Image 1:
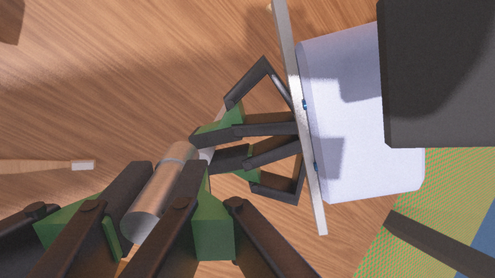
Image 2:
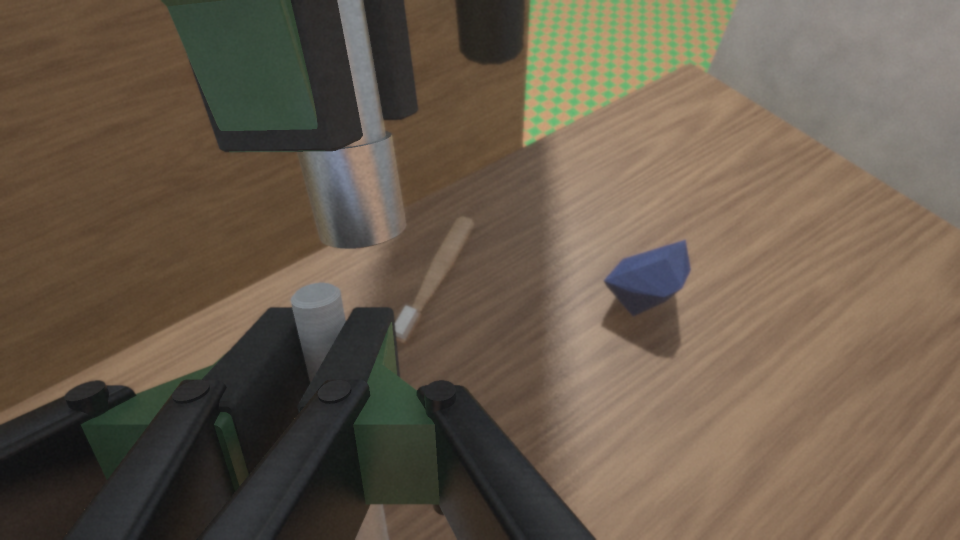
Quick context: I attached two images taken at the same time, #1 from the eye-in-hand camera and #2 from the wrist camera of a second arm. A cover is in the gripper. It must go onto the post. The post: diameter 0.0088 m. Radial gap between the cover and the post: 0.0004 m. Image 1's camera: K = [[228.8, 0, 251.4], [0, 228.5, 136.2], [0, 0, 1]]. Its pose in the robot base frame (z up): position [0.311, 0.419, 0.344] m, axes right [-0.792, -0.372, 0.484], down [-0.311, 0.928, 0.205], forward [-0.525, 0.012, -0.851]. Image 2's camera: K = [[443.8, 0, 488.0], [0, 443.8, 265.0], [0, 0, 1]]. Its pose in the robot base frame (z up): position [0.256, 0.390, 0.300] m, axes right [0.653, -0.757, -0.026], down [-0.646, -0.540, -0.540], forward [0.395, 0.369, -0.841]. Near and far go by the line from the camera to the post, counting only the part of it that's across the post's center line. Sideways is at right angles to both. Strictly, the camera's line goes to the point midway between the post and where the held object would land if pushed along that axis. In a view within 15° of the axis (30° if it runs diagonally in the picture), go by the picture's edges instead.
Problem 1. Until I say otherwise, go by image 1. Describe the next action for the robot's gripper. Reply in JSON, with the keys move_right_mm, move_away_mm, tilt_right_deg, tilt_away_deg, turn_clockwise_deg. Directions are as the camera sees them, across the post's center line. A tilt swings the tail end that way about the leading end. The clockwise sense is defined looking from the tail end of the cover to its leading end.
{"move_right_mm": 9.3, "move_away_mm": 4.3, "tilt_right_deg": -3, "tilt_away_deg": -2, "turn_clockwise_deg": 0}
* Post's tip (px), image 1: (201, 161)
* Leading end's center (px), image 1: (183, 155)
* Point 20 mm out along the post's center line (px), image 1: (191, 181)
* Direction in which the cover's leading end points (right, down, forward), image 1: [-0.02, -0.40, 0.92]
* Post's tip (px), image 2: (315, 291)
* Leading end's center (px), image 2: (364, 231)
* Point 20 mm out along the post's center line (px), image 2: (293, 187)
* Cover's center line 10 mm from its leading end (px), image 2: (352, 177)
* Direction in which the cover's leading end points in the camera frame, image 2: [0.06, 0.88, 0.47]
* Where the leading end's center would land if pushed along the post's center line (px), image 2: (371, 282)
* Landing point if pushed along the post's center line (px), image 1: (189, 146)
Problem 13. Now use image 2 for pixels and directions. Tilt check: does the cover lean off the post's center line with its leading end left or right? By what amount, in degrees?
Right, 4°
